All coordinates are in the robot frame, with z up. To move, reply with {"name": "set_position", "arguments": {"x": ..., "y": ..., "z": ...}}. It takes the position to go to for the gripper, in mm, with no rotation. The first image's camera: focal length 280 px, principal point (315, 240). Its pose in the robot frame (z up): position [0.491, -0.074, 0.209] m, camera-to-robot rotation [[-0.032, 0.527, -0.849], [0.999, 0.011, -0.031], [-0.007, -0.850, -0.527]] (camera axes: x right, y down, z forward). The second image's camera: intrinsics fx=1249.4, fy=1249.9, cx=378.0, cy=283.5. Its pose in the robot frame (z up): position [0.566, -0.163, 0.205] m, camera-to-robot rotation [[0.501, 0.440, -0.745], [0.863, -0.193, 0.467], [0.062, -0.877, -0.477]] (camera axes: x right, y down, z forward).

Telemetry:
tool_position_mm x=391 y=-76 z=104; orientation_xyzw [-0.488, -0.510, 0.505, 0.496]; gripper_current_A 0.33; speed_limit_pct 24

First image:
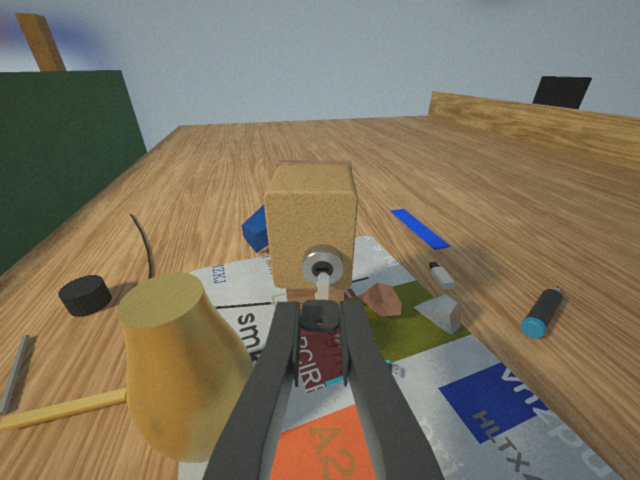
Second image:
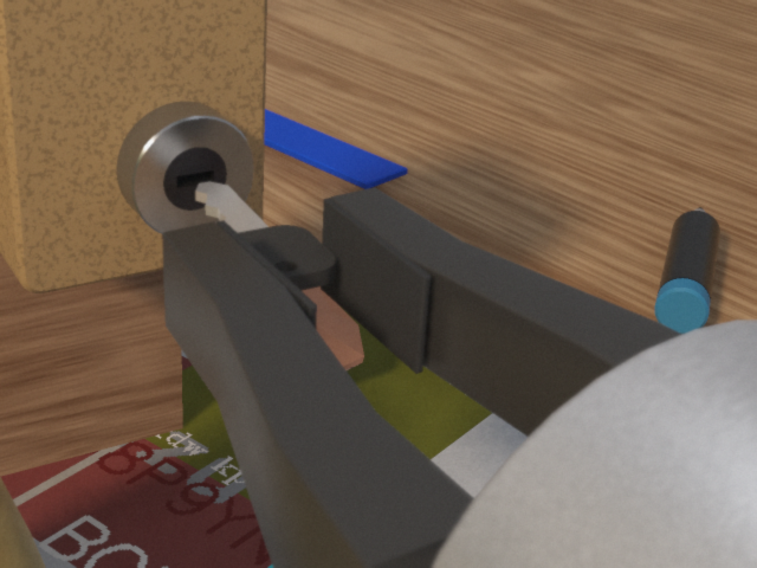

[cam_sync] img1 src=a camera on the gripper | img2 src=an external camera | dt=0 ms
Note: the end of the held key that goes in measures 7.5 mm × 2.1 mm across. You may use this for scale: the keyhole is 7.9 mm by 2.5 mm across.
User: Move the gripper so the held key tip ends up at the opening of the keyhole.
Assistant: {"name": "set_position", "arguments": {"x": 388, "y": -76, "z": 104}}
